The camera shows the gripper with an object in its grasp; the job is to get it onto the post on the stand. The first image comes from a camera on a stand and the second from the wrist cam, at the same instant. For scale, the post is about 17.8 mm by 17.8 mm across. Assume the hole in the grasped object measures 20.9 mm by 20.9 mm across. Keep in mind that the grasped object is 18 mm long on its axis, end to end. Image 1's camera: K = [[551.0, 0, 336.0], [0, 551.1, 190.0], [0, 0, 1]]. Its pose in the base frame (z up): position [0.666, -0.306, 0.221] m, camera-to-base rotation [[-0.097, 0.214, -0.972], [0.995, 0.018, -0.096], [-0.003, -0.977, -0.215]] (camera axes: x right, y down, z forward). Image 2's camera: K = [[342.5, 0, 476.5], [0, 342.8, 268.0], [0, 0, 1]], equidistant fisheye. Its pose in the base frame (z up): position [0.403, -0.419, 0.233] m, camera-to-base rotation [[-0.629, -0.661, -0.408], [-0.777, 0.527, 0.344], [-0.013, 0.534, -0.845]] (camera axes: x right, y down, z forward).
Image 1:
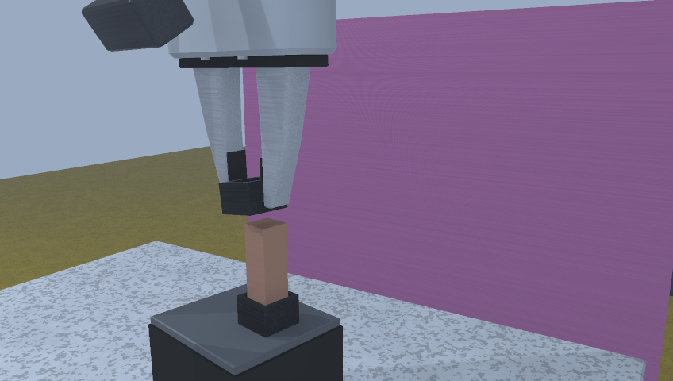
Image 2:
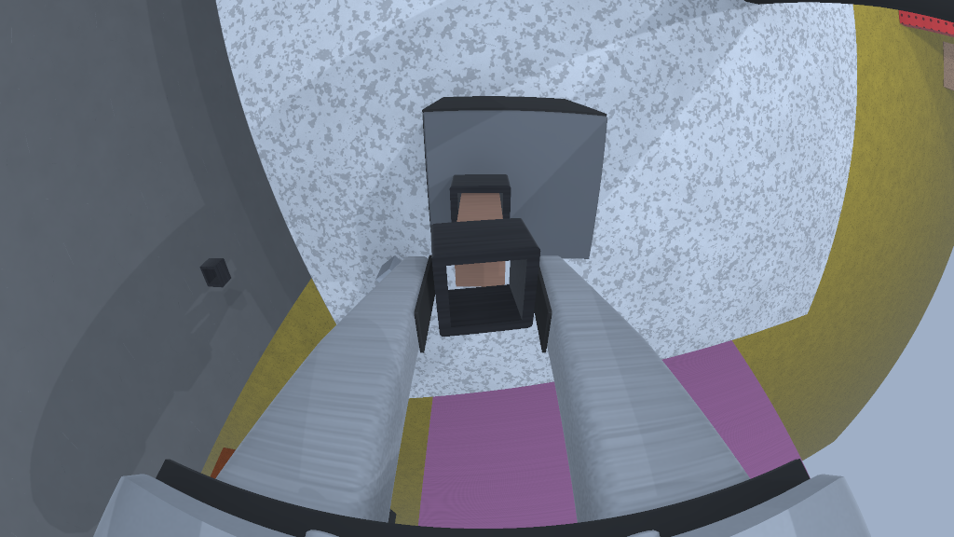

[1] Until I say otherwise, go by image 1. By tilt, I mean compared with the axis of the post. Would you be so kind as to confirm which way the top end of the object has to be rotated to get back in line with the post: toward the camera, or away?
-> Toward
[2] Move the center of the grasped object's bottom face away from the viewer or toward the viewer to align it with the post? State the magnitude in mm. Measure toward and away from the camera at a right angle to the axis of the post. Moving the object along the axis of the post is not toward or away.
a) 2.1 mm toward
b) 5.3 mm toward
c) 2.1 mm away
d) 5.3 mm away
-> d
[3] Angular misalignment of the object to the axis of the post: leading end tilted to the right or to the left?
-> Right
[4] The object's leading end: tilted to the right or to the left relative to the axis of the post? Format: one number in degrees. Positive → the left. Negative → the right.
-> -4.8
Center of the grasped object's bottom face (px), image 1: (255, 210)
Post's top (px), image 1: (265, 223)
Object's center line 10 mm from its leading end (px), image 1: (253, 193)
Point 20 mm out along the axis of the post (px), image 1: (264, 190)
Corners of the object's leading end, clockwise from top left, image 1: (221, 214), (259, 206), (288, 207), (250, 215)
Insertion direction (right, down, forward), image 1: [0.00, 0.98, 0.21]
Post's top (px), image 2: (480, 265)
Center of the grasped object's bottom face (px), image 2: (477, 260)
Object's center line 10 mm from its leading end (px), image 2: (482, 277)
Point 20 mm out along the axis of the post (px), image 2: (479, 300)
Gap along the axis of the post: 9.3 mm
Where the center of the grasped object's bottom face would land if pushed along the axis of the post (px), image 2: (478, 246)
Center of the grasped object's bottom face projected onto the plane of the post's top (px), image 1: (255, 226)
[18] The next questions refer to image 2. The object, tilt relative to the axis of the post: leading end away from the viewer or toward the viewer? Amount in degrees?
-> 0.3° toward
